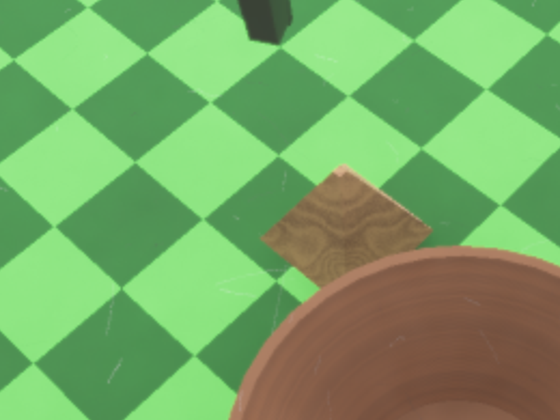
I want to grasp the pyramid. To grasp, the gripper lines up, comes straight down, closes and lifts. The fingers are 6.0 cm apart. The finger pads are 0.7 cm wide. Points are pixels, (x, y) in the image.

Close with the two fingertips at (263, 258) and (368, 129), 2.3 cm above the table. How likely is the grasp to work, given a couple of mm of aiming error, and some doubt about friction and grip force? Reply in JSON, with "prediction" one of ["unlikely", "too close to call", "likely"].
{"prediction": "too close to call"}
